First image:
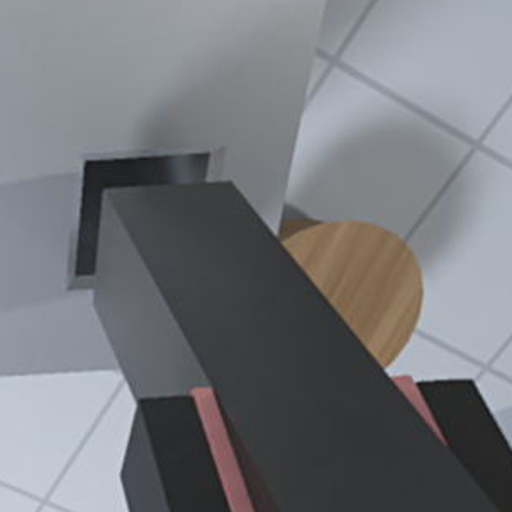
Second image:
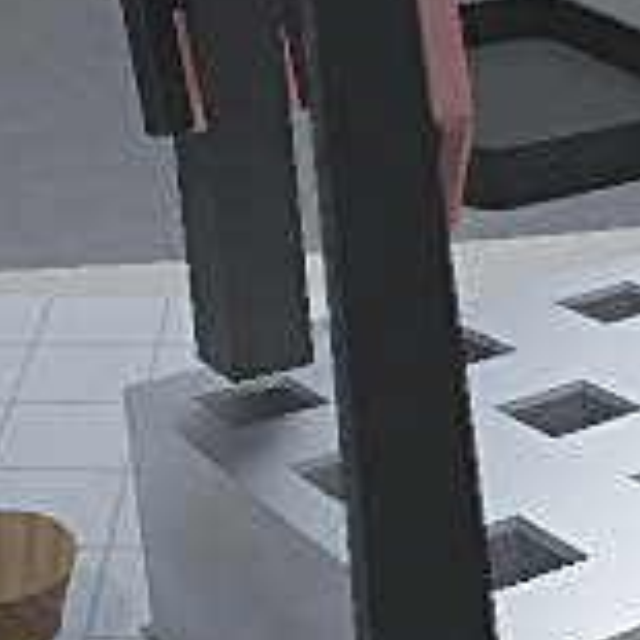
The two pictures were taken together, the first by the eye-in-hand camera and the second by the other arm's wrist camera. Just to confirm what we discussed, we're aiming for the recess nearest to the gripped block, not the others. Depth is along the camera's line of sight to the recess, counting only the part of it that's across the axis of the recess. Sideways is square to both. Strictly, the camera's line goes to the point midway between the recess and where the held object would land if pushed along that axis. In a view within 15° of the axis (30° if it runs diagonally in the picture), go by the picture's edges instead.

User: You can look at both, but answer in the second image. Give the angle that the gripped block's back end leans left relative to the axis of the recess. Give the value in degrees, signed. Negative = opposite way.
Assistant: 0
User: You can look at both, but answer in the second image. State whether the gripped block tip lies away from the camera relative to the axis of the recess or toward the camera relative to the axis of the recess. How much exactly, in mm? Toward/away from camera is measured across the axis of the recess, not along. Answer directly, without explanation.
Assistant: 0 mm
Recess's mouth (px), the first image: (142, 220)
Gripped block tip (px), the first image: (158, 243)
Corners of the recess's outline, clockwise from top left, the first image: (86, 164), (213, 156), (195, 273), (76, 280)
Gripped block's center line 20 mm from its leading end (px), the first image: (207, 325)
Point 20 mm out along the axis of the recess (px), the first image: (186, 296)
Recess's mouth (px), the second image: (260, 400)
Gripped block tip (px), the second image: (255, 362)
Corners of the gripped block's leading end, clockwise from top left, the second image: (197, 361), (275, 341), (314, 364), (233, 385)
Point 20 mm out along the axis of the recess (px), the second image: (248, 287)
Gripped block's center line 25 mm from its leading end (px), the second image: (240, 218)
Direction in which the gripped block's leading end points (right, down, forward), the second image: [0.10, 0.99, 0.12]
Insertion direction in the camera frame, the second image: [0.10, 0.99, 0.12]
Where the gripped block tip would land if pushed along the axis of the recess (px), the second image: (259, 401)
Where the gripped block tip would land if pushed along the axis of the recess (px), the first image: (144, 219)
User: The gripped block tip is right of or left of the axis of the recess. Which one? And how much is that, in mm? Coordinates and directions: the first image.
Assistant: 0 mm
